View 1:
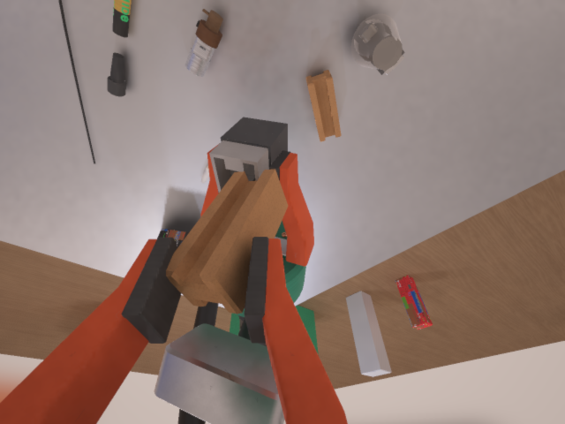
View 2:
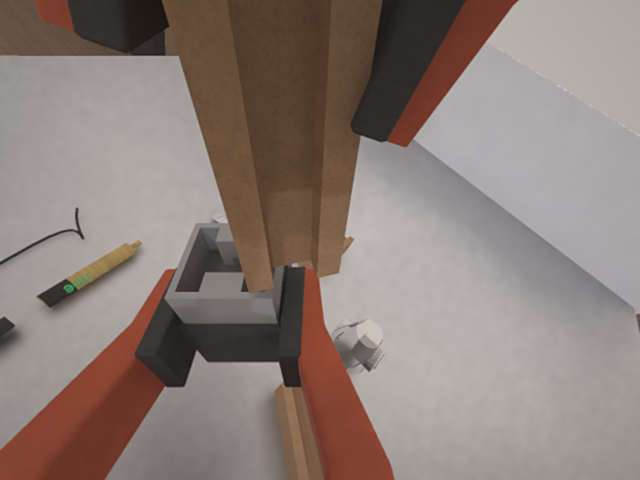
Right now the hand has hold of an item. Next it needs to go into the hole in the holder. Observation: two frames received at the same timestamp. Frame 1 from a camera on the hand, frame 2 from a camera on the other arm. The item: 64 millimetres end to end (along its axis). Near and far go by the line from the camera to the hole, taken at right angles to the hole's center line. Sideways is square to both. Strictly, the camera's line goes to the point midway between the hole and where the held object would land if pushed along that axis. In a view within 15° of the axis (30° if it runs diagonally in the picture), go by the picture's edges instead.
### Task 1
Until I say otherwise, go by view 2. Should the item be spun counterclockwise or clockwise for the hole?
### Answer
Clockwise

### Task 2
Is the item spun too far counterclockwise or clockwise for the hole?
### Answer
Counterclockwise

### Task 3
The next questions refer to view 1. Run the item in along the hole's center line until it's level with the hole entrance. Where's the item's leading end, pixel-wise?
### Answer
[264, 185]

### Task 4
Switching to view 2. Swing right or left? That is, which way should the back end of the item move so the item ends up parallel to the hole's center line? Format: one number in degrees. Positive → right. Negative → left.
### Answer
-2

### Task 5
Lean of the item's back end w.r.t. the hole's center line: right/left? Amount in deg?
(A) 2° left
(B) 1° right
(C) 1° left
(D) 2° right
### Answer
D

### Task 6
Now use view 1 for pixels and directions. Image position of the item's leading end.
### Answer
[262, 187]

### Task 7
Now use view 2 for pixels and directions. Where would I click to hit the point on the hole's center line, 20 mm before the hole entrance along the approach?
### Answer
[209, 205]

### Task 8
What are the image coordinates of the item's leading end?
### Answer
[286, 251]

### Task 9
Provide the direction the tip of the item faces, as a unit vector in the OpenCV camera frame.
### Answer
[-0.04, 0.65, 0.76]

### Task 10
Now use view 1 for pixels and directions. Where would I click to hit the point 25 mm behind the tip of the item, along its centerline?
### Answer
[244, 220]

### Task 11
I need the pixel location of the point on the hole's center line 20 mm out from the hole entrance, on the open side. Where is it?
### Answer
[218, 201]

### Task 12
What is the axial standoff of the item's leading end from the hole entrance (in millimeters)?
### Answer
2 mm

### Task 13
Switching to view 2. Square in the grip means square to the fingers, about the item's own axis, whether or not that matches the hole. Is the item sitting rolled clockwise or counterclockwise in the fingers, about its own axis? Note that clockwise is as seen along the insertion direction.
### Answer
Counterclockwise

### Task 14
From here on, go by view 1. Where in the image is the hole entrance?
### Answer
[236, 179]

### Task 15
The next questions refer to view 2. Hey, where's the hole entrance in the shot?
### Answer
[229, 256]

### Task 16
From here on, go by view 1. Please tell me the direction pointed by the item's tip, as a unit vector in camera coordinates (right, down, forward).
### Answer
[0.30, -0.68, 0.67]

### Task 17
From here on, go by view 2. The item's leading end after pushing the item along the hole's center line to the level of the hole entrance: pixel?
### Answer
[287, 256]

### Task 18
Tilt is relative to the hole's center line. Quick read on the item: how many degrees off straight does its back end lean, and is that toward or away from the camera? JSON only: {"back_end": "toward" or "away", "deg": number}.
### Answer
{"back_end": "toward", "deg": 2}

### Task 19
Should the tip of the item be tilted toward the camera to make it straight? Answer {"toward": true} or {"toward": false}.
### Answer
{"toward": true}

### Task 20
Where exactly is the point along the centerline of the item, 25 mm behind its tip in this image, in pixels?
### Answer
[280, 181]
